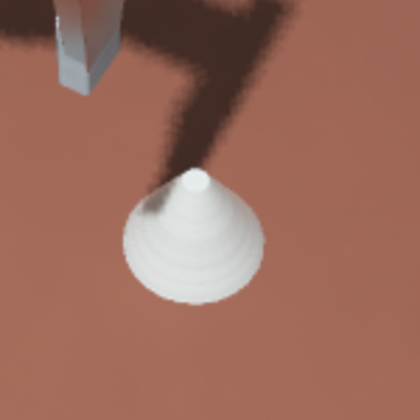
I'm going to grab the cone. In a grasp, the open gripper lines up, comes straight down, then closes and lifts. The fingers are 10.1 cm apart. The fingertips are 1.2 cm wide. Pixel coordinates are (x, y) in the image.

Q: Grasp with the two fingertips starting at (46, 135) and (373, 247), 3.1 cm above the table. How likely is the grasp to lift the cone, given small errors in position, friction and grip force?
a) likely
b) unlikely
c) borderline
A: c
